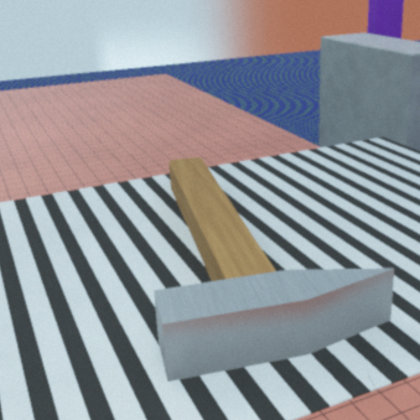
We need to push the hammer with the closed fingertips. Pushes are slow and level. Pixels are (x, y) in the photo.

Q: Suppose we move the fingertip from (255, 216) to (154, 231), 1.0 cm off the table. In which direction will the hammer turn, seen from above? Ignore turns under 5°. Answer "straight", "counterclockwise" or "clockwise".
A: counterclockwise
